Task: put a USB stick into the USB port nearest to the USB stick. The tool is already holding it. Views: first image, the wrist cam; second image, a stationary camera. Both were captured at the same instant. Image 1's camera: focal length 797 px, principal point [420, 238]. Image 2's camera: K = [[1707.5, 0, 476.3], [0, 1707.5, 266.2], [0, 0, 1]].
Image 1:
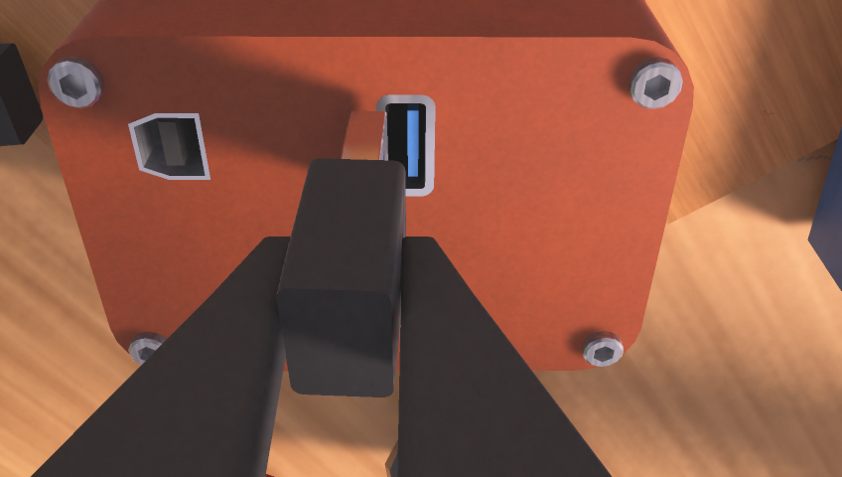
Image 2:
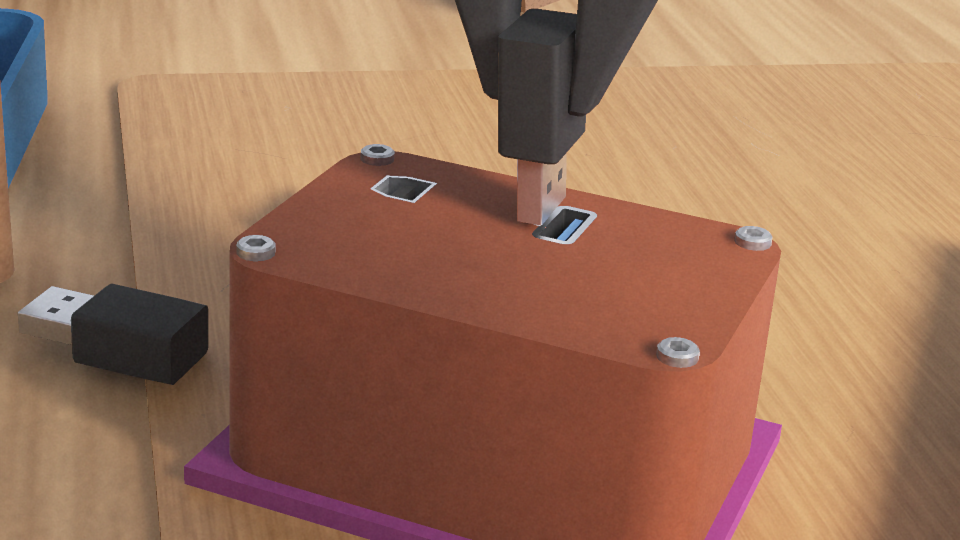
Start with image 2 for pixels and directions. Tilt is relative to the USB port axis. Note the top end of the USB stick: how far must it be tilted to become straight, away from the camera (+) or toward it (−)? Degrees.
3°
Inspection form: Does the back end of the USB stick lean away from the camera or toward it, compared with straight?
The back end leans 3° toward the camera.
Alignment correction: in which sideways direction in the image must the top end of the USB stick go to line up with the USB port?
Right
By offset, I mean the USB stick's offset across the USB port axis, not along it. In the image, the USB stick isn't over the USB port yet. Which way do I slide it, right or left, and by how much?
Right, 4.1 mm
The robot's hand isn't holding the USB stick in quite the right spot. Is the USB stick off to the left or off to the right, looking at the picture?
It's off to the left.
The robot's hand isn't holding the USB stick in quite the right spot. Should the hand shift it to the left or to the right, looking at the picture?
It should shift it to the right.
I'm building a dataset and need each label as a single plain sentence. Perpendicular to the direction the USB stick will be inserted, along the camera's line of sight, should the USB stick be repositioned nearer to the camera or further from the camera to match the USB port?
It should be repositioned nearer to the camera.
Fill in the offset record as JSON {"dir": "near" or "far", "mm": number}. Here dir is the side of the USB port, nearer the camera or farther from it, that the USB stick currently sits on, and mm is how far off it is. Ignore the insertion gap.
{"dir": "far", "mm": 1.8}
